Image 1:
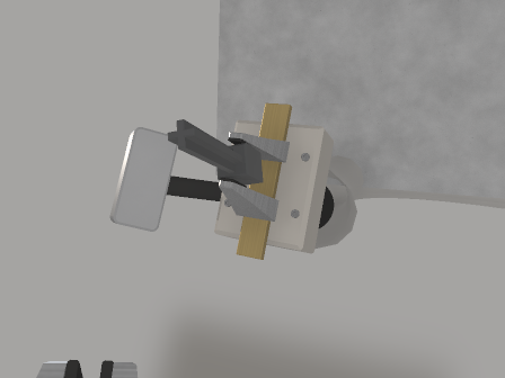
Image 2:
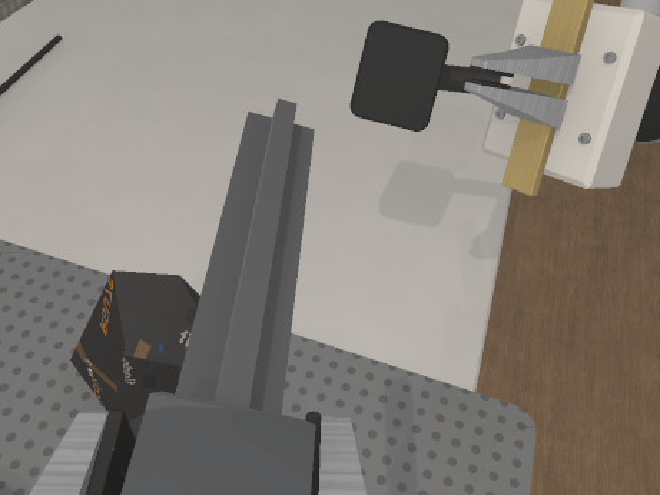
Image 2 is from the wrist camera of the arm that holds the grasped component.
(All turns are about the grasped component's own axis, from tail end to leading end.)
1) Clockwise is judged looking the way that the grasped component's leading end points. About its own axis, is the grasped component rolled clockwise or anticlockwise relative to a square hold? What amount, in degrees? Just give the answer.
clockwise, 16°

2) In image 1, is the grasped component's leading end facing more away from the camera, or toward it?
toward

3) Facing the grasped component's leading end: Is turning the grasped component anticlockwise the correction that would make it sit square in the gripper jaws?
no
